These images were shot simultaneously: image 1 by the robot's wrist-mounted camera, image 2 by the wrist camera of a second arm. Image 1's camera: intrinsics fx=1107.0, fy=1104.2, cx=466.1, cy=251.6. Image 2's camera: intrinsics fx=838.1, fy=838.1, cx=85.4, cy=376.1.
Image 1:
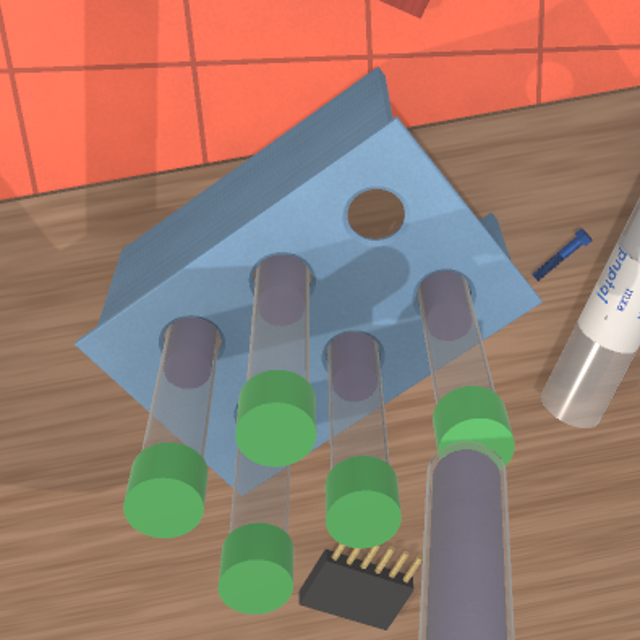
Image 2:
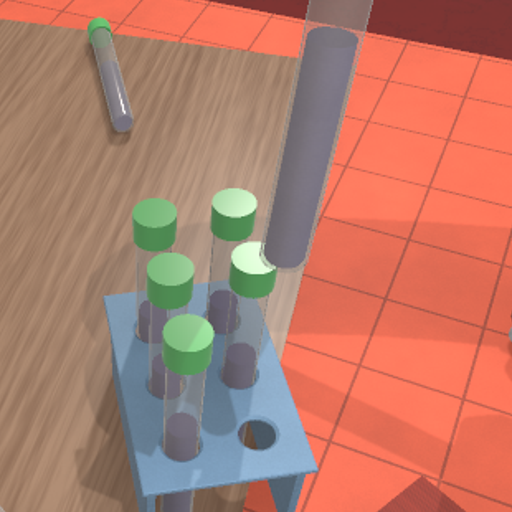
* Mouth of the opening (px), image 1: x=376, y=216
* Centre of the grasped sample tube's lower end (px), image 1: x=466, y=470
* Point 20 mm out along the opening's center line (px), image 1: x=381, y=259
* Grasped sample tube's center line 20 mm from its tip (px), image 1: x=466, y=562
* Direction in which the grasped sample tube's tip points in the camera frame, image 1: [0.00, -0.47, 0.88]
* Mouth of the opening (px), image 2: x=257, y=433
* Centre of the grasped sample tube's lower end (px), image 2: x=282, y=259
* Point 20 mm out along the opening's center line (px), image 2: x=264, y=398
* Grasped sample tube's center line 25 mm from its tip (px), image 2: x=302, y=173
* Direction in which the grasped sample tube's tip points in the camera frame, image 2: [-0.01, 0.70, 0.71]
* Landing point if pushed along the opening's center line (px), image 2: x=247, y=453
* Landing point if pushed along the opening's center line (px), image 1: x=417, y=215

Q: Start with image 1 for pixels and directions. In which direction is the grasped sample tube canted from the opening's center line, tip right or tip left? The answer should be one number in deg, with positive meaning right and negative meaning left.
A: 7

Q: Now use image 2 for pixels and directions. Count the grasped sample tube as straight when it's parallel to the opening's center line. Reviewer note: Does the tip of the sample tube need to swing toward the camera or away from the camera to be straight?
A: The tip needs to swing 7° away from the camera.
